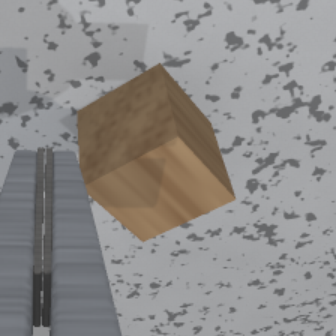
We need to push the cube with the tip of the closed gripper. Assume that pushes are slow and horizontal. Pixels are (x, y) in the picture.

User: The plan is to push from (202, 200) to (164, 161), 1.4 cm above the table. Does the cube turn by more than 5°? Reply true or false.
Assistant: false
